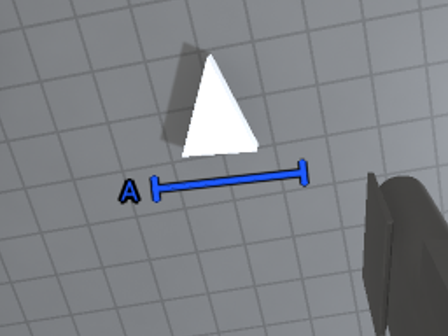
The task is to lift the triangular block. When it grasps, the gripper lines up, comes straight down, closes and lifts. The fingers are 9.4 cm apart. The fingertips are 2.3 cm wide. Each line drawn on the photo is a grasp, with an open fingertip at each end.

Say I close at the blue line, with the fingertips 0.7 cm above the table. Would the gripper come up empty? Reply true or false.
true
